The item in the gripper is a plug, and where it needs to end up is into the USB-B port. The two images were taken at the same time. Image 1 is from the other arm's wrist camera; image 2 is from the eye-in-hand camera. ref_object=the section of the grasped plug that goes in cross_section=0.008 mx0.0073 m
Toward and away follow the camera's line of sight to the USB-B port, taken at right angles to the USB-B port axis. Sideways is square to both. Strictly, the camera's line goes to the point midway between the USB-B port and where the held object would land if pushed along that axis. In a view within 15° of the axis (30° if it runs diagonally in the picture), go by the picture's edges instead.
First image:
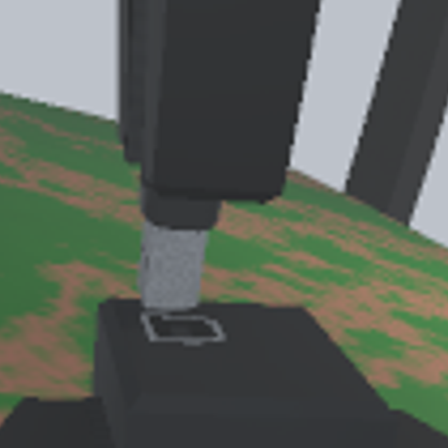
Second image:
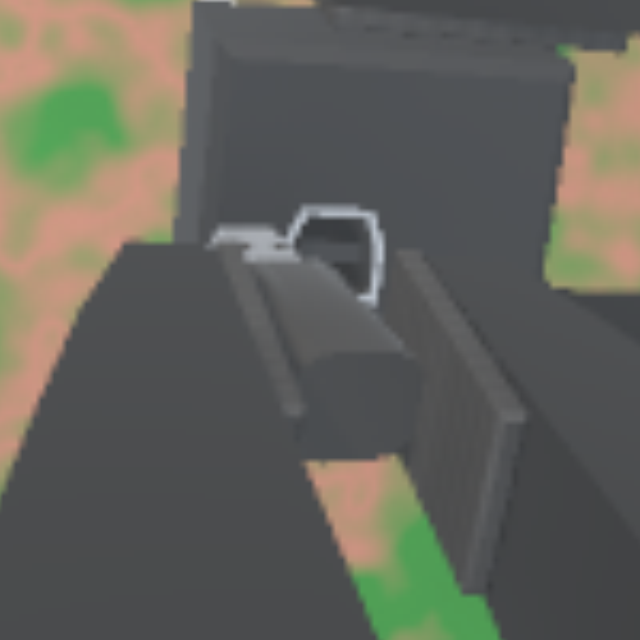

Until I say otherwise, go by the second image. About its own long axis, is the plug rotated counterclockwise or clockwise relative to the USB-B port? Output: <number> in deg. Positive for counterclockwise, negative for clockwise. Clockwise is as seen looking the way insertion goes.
0.0

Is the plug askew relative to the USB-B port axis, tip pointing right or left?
Left
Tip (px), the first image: (166, 297)
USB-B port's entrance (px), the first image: (183, 328)
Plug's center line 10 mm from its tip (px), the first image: (175, 228)
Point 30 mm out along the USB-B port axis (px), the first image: (203, 90)
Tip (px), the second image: (241, 261)
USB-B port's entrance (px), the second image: (332, 254)
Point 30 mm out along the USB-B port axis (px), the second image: (402, 384)
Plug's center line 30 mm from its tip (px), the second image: (342, 390)
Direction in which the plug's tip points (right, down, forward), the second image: [-0.10, -0.35, 0.93]
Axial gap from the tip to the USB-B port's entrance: 1.1 mm
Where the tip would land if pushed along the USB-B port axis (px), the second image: (239, 257)
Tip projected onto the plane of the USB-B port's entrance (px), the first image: (166, 305)

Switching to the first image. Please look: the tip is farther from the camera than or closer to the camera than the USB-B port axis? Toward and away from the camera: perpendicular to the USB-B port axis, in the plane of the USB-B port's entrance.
Farther

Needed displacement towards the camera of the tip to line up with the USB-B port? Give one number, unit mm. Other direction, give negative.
9.2
